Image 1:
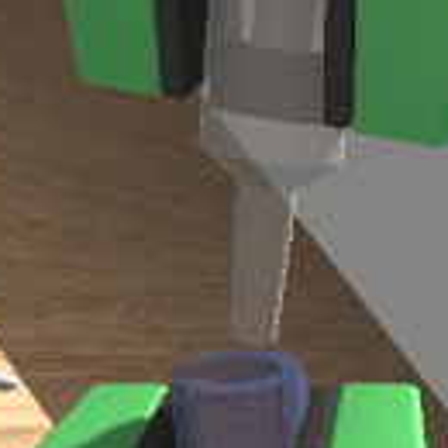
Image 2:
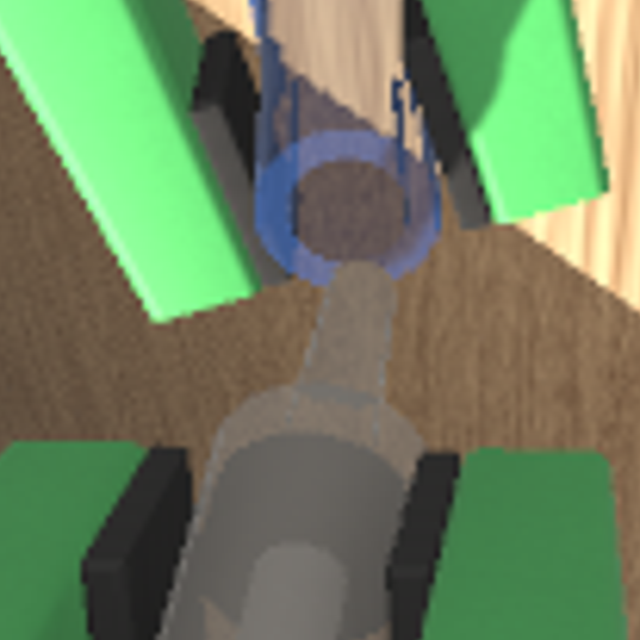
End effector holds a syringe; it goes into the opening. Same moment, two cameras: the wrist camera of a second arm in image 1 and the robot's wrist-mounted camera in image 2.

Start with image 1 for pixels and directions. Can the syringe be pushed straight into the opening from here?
Not yet. Tilt the syringe's rear end 9 degrees to the left, pivoting on its leading end. Shift the syringe 1.8 mm to the left and 4.9 mm toward the viewer. Then guide it straight in.
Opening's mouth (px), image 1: [237, 369]
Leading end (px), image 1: [253, 337]
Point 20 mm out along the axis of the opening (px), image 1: [223, 168]
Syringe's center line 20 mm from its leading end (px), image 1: [271, 144]
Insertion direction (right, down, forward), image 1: [0.00, 0.94, 0.33]
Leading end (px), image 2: [362, 287]
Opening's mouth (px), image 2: [348, 211]
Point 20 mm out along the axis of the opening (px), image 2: [351, 381]
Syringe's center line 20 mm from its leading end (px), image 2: [322, 475]
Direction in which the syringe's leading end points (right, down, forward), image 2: [0.03, -0.66, 0.75]
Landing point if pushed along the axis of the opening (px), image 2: [362, 273]
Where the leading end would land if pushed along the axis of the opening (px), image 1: [254, 353]
